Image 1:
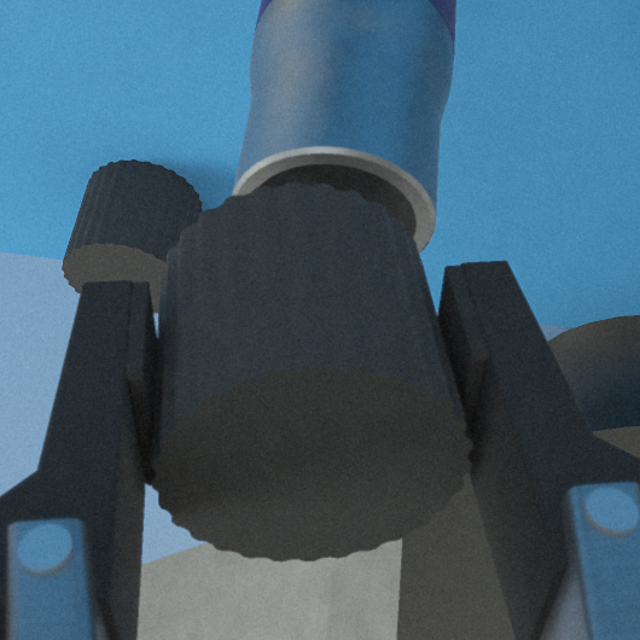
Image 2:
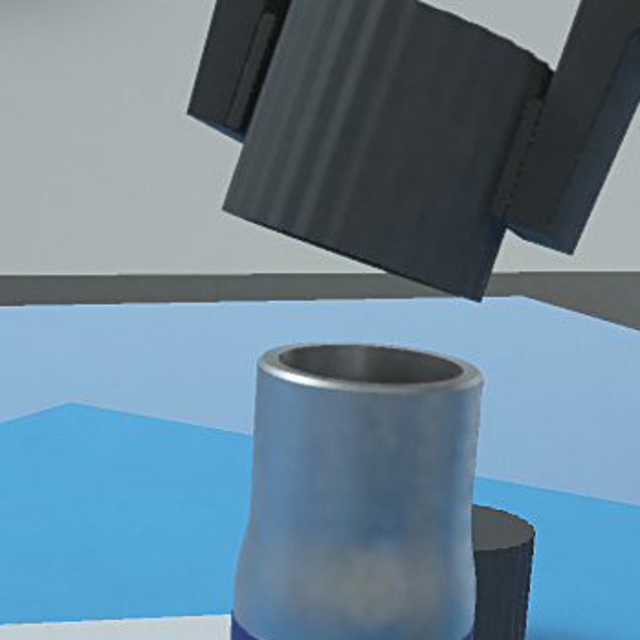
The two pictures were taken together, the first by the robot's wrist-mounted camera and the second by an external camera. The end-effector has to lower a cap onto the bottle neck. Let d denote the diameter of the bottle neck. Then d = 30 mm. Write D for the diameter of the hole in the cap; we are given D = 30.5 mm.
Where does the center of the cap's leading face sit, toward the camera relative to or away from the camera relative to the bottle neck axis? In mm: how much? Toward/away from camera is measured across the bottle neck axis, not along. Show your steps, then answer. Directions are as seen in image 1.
Image 1: leading end at (292, 290), bottle neck at (331, 221)
Image 2: leading end at (352, 257), bottle neck at (371, 363)
Let g be the gap along the axis, d the offset away from image 1's camera, and s the offset to the right in image 1
s ≈ -4.2 mm
In image 1 it looks 9.9 mm out along the axis: 0.78 g + 0.62 d + 0.01 s = 9.9
In image 2 it looks 13.8 mm out along the axis: 0.98 g - 0.18 d - 0.08 s = 13.8
Solving: g = 13.6 mm, d = -1.0 mm
So: 1.0 mm toward
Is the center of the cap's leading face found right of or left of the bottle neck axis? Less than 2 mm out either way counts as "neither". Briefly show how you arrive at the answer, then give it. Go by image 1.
Leading end at (292, 290), bottle neck at (331, 221)
Gap along the axis ≈ 13.5 mm
Pushed straight on, it lands at (303, 213)
Its miss has a component of 29.0 px left
Scale that way ≈ 6.88 px/mm
Offset = 29.0 / 6.88 = 4.2 mm
So: left
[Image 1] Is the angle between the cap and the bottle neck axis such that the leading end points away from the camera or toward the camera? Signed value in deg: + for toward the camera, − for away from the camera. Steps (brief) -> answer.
If it were straight, the cap would be seen about 56° from end-on
It's seen about 42° from end-on
Its rear end leans 56 - 42 = 14° toward the camera, so its leading end points away from the camera
So: -14
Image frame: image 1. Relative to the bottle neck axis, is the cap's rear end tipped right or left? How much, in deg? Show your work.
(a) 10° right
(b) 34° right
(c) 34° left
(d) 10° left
Leading end at (292, 290)
30 mm back along its center line: (312, 468)
If it were straight, that would be at (261, 497)
The difference has a component of 46.1 px right
At about 8.62 px/mm, that's 46.1 / 8.62 = 5.3 mm
Its rear end leans asin(5.3 / 30) = 10° that way, so its leading end points left
So: a
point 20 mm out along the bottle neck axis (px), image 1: (317, 338)
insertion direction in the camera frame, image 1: [0.12, -0.83, 0.54]
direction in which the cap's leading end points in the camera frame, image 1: [-0.07, -0.69, 0.72]
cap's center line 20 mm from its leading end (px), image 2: (402, 113)
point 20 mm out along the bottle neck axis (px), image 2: (382, 212)
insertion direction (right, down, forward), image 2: [-0.09, 0.97, 0.24]
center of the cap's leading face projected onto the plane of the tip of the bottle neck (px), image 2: (345, 357)
